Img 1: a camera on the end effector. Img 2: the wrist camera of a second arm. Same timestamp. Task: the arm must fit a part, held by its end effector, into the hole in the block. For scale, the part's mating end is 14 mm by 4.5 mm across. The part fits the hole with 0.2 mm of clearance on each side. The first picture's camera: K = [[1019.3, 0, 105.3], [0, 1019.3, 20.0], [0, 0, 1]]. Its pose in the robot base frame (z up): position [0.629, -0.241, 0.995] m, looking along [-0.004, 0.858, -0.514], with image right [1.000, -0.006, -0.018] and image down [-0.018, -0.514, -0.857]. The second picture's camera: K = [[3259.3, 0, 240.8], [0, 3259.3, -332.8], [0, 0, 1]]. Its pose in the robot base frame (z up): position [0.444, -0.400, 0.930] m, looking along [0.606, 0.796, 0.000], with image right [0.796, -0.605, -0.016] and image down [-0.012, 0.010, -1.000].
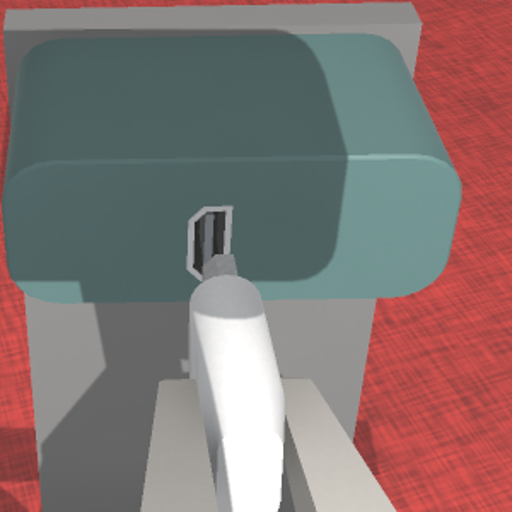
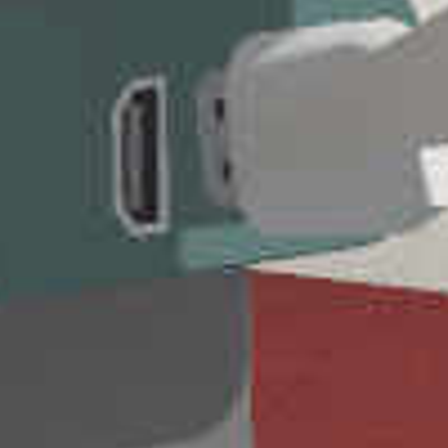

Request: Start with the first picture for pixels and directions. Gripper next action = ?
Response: Swing the part's rear end 8° farther from the camera, pivoting on its tip. Move the part 3.3 mm farther from the camera. Then guide it straight in.
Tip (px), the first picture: (216, 292)
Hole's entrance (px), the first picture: (208, 244)
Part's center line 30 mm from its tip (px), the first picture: (244, 446)
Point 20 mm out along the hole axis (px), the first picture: (221, 341)
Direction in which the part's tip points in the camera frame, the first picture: [-0.01, -0.38, 0.92]
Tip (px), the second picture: (215, 139)
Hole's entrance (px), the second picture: (140, 157)
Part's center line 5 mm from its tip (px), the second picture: (244, 137)
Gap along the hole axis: 13.7 mm
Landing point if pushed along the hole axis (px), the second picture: (138, 125)
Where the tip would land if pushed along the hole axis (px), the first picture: (208, 229)
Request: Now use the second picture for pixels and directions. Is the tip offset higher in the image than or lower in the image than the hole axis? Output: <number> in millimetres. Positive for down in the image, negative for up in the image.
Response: -3.2
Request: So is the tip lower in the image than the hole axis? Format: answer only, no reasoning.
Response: No
